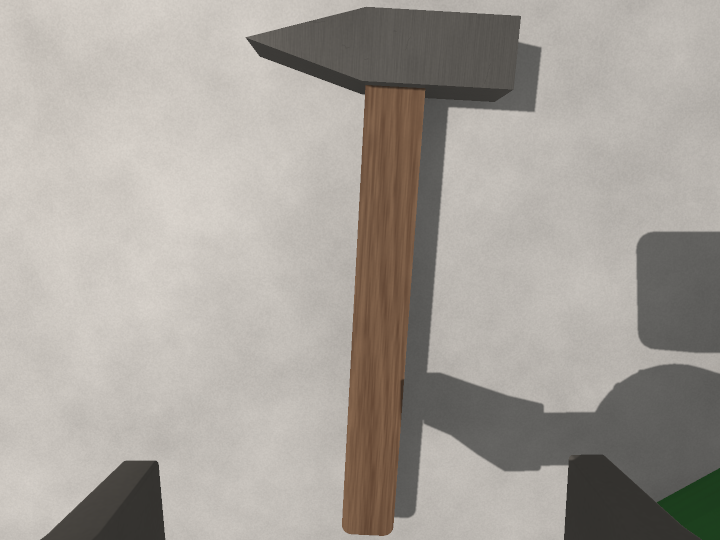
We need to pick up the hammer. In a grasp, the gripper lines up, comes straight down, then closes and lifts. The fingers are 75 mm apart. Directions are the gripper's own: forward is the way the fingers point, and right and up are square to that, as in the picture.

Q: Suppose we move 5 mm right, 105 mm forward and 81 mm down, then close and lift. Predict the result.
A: It swings in the fingers, since they grip too far from its center of mass.
